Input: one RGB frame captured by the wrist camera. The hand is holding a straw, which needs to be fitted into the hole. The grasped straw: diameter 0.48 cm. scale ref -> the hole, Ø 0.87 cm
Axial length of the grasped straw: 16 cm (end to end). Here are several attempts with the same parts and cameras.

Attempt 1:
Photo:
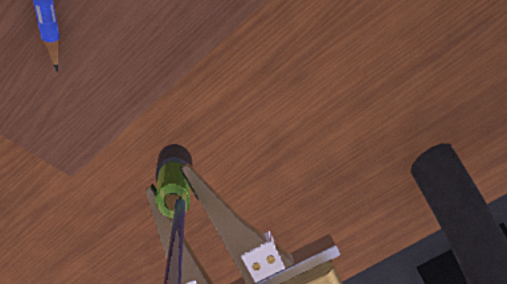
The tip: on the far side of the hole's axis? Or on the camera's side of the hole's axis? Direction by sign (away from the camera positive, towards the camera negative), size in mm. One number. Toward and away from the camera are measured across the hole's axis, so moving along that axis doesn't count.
0.3

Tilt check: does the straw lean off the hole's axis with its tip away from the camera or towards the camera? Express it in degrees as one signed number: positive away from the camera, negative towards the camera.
11

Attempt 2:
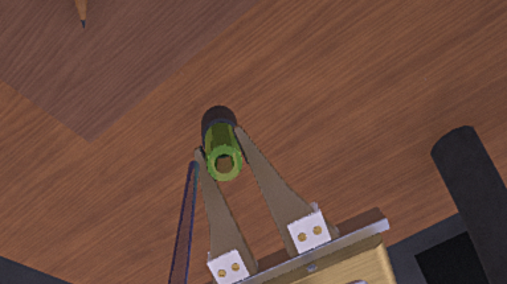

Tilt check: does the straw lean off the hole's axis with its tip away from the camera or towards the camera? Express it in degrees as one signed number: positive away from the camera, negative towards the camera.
7

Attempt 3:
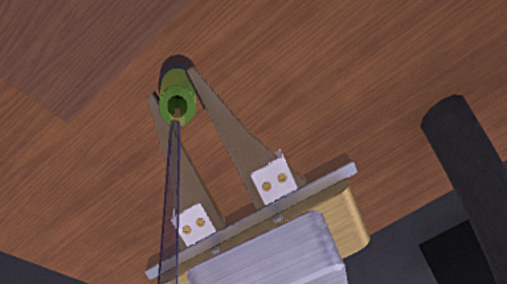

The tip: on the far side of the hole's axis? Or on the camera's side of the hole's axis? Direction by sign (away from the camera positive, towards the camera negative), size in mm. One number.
5.2

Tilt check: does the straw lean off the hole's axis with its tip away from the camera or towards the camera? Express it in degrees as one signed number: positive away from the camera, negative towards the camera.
0

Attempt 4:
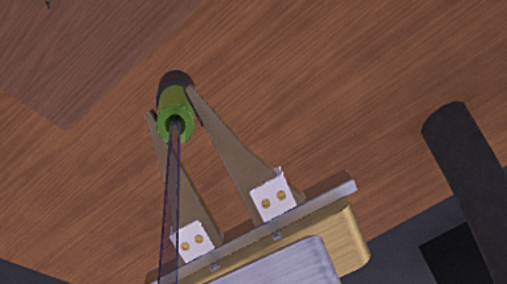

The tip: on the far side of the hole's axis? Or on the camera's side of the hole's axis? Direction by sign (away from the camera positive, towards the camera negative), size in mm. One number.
0.0

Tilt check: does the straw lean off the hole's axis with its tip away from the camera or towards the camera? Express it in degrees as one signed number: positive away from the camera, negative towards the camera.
0
